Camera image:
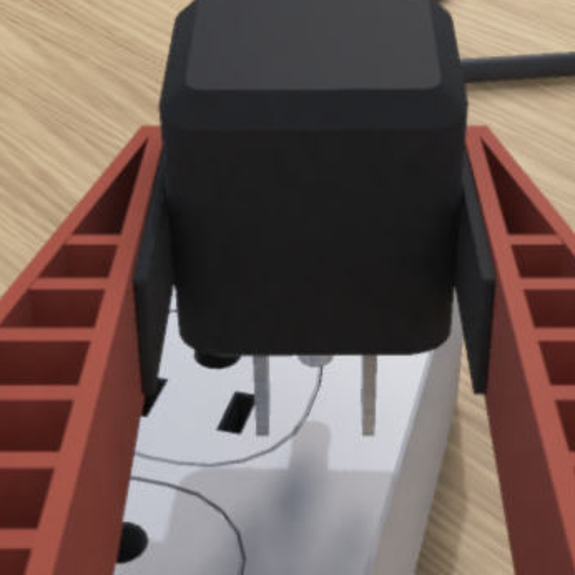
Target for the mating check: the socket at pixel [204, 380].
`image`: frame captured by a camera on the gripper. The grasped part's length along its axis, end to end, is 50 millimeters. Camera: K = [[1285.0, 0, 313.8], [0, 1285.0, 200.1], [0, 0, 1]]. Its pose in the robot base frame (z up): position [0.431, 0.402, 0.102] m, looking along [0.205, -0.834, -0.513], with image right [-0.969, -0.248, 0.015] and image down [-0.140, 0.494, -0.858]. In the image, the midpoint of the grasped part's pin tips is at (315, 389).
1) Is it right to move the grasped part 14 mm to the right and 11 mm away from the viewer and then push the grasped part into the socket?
No. That move goes the wrong way. Swing the grasped part's top 5° away from the viewer, pivoting on its tip. Twist it 14° clockwise, as seen from its top. Shift the grasped part 14 mm to the left and 11 mm away from the viewer. Then push it straight in.
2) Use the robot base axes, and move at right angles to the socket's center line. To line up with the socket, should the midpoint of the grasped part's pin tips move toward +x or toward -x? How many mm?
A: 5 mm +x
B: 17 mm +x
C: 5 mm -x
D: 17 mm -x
B
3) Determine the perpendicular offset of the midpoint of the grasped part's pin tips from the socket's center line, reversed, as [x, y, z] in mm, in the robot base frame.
[17.0, -6.3, 0.0]
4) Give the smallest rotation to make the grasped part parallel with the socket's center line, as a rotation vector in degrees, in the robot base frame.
[5, 0, 0]
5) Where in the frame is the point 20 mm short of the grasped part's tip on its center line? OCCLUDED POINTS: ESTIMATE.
(314, 264)
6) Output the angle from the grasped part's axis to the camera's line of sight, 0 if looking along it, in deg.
46
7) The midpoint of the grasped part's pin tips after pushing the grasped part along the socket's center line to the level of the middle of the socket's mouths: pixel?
(314, 432)
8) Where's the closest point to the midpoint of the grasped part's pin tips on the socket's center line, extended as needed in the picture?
(202, 338)
